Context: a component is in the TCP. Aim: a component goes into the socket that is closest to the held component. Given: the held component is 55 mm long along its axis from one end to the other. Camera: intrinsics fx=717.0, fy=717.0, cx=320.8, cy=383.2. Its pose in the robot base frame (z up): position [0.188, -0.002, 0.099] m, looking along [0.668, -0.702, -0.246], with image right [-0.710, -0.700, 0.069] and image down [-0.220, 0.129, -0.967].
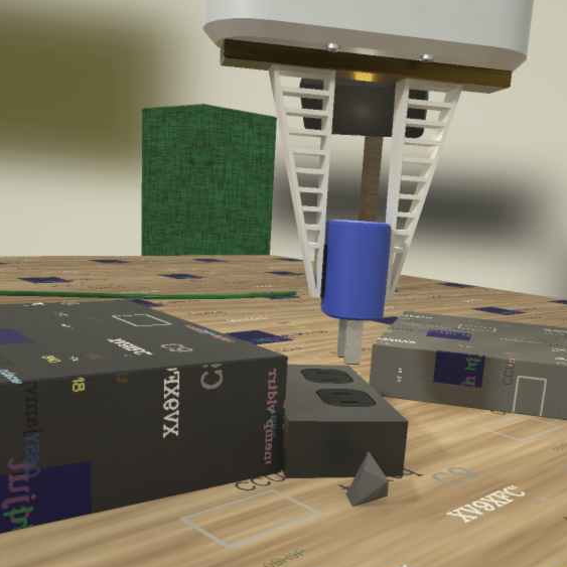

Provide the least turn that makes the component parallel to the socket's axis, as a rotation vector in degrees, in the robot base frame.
[0, 0, 0]

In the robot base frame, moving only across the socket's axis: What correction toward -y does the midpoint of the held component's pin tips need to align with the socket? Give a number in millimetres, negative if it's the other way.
0

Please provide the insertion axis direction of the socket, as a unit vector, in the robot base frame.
[0.00, 0.00, -1.00]

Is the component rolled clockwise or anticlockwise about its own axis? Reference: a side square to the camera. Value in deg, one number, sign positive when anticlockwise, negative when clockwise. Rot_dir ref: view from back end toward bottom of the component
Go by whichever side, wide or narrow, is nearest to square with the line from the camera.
+15

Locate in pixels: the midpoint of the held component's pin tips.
[347, 360]

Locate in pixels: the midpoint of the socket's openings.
[345, 397]

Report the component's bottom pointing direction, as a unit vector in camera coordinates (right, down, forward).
[-0.06, 0.97, 0.24]

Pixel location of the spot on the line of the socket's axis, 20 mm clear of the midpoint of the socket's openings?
[349, 349]

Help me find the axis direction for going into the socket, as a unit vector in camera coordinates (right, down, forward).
[-0.07, 0.97, 0.25]

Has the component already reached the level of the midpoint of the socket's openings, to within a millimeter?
no

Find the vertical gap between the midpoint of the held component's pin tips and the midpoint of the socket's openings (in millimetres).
15 mm

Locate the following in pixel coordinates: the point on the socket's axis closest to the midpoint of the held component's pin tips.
[348, 360]

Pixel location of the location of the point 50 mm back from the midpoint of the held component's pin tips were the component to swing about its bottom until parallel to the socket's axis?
[358, 234]

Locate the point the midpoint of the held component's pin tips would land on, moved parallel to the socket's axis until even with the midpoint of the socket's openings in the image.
[345, 397]
